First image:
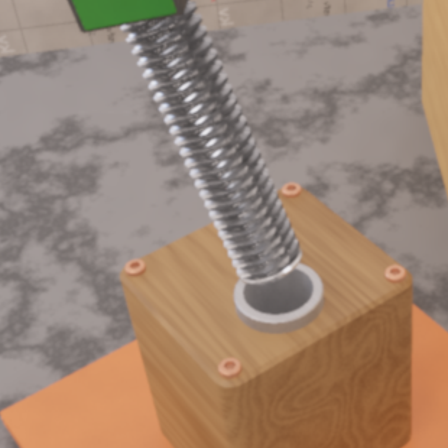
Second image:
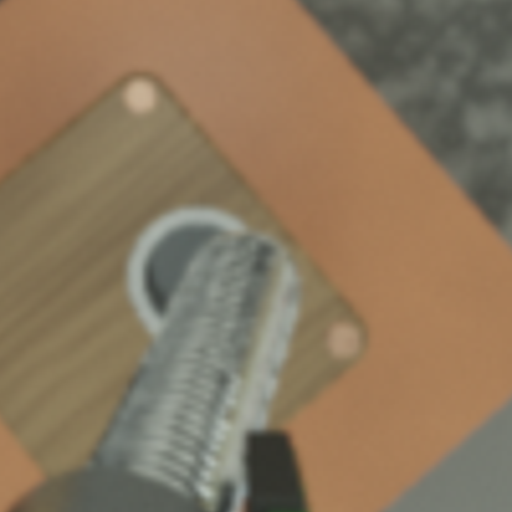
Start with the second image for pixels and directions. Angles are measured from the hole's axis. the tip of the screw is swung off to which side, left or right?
right

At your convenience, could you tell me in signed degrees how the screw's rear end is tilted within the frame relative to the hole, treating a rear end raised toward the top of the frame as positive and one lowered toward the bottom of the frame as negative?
-18°

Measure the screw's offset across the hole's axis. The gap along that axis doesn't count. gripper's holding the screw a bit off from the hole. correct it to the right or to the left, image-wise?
to the left
